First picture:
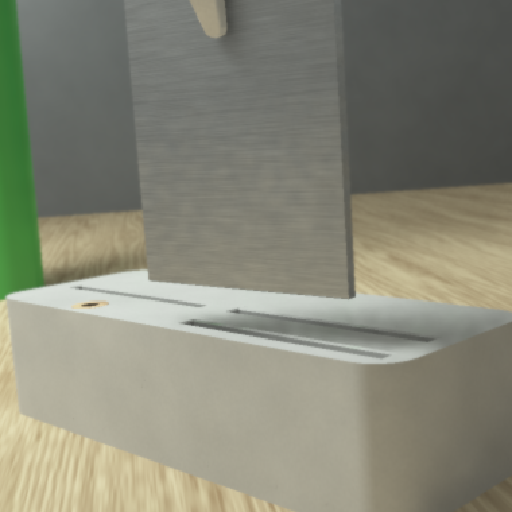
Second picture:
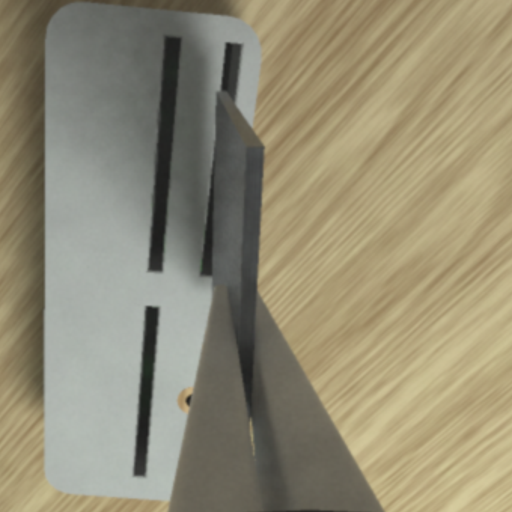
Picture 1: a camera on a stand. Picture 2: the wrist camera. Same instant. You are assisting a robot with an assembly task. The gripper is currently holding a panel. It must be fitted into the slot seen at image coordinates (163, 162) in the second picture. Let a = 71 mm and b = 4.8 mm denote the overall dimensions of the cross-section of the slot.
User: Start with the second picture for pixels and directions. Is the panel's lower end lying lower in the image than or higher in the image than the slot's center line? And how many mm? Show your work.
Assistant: Leading end at [218, 213], slot at [163, 162]
Gap along the axis ≈ 11.4 mm
Pushed straight in, it lands at [216, 203]
Its miss has a component of 40.6 px toward the bottom of the picture
Scale that way ≈ 3.22 px/mm
Offset = 40.6 / 3.22 = 12.6 mm
=> 12.6 mm lower

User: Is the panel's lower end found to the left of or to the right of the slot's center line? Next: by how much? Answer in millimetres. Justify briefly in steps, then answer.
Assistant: Leading end at [218, 213], slot at [163, 162]
Gap along the axis ≈ 11.4 mm
Pushed straight in, it lands at [216, 203]
Its miss has a component of 53.1 px right
Scale that way ≈ 3.23 px/mm
Offset = 53.1 / 3.23 = 16.4 mm
=> 16.4 mm right

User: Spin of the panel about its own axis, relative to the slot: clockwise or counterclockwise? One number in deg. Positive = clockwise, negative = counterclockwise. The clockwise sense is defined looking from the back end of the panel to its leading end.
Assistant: -5

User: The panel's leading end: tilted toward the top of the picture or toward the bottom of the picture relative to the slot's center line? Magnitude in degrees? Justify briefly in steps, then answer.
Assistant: Leading end at [218, 213]
50 mm back along its center line: [229, 271]
If it were straight, that would be at [229, 271]
The difference has a component of 0.0 px toward the top of the picture
At about 4.14 px/mm, that's 0.0 / 4.14 = 0.0 mm
Its back end leans asin(0.0 / 50) = 0° that way
=> 0 deg
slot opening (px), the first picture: [322, 322]
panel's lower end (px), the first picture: [243, 288]
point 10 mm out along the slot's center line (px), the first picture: [320, 286]
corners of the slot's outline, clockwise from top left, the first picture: [227, 311], [239, 308], [438, 337], [427, 341]
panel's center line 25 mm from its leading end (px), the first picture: [236, 191]
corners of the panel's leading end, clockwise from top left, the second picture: [215, 91], [226, 91], [219, 318], [211, 318]
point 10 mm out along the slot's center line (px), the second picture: [162, 169]
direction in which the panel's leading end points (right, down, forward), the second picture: [0.00, -0.41, 0.91]
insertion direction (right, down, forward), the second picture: [0.00, -0.41, 0.91]
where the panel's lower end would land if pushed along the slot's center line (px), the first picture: [246, 331]
